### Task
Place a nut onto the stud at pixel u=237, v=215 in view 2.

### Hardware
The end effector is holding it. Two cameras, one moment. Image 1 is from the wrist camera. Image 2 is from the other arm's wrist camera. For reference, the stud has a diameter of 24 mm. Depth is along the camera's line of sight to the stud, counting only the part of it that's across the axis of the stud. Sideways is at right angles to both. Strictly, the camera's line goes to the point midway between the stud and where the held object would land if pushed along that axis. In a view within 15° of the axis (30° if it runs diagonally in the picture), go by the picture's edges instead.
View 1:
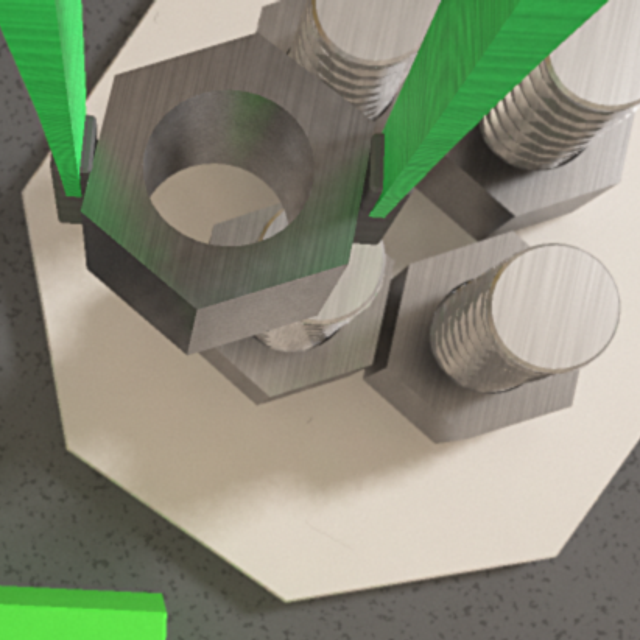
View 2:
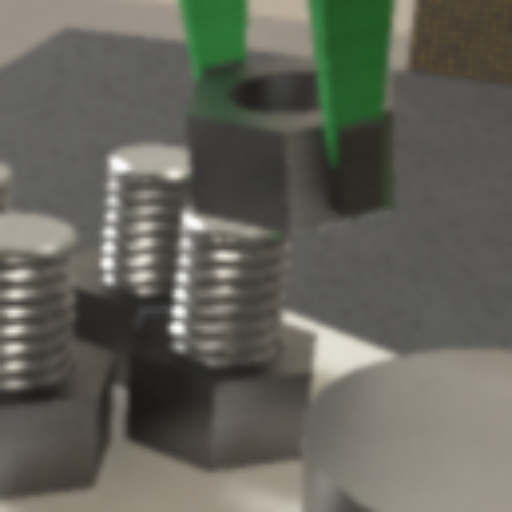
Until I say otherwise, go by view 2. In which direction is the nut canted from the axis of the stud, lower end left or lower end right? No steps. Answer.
right
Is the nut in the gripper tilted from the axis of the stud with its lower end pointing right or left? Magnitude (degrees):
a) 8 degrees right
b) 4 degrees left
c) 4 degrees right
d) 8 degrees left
a
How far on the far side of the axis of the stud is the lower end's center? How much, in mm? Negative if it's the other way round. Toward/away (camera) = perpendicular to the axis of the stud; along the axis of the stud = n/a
-16.4
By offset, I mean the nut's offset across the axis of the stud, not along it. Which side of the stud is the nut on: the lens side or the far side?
the lens side
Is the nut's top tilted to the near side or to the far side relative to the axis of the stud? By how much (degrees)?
6 degrees to the near side
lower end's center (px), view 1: (214, 231)
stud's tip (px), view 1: (320, 259)
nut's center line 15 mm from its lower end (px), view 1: (224, 185)
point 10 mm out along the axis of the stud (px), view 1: (333, 243)
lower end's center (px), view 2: (296, 189)
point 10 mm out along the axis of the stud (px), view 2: (241, 169)
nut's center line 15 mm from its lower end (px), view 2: (293, 118)
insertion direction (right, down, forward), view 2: [-0.10, 0.91, 0.39]
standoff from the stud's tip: 11.8 mm
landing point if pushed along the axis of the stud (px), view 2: (290, 246)
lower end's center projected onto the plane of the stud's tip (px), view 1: (208, 250)
